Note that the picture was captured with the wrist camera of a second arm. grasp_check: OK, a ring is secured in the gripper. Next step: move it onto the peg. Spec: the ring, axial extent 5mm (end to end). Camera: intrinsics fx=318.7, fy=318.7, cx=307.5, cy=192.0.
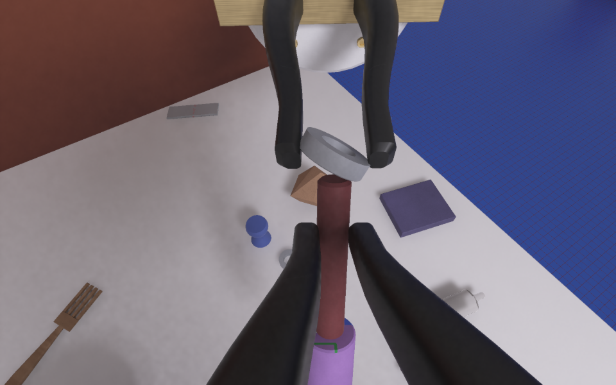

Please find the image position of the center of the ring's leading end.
[329, 161]
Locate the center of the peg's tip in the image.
[334, 178]
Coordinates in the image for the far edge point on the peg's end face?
[334, 174]
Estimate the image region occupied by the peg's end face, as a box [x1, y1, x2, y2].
[320, 174, 348, 183]
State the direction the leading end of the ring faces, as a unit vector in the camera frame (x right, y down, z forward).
[-0.47, 0.81, 0.34]
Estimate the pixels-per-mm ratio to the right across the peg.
3.7
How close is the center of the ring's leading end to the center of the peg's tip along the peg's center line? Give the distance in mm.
4.6 mm
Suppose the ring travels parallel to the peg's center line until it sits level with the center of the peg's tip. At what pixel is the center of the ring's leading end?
[329, 177]
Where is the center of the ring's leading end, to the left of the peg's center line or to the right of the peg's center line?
Left
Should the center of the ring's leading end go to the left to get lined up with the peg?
No
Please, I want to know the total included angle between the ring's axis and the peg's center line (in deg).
28.3
